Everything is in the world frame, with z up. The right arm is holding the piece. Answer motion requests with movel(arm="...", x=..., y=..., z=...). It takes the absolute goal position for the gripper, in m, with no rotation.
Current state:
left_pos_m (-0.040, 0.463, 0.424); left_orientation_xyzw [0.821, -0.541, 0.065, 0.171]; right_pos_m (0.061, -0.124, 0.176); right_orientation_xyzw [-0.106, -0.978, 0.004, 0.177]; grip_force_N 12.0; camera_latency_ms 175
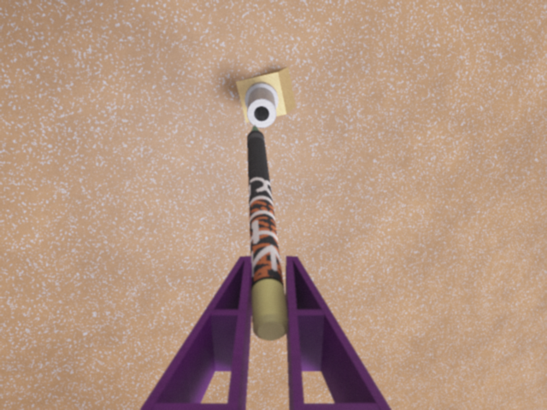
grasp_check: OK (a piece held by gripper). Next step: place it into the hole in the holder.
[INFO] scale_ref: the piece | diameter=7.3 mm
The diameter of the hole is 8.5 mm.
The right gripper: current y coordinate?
-0.124
